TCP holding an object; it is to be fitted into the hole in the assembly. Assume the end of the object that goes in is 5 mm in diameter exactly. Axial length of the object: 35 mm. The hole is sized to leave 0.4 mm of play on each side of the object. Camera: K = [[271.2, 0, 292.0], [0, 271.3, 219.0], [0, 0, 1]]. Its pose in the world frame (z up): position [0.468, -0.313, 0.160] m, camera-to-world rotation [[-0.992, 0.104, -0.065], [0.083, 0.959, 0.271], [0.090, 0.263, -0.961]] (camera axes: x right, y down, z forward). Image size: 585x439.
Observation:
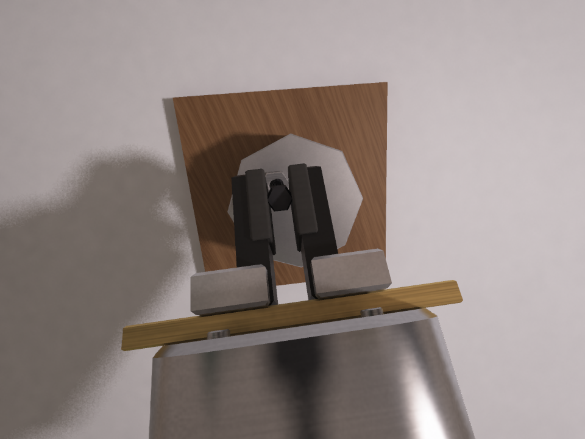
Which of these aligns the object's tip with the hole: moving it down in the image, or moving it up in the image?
Down

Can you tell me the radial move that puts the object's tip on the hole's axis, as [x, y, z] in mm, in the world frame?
[0.9, 1.7, 0.0]

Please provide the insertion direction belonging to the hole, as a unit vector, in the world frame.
[0.00, 0.00, -1.00]

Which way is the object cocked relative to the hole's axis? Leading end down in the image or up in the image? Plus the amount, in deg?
0 deg

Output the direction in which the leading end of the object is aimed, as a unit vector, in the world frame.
[-0.02, 0.00, -1.00]

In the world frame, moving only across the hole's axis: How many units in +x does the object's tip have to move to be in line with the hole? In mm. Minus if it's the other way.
+0.9

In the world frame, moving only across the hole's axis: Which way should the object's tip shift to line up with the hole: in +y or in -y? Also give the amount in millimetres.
+y, 1.7 mm
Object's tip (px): (277, 184)
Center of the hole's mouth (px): (275, 185)
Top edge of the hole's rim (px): (275, 179)
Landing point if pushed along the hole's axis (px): (277, 182)
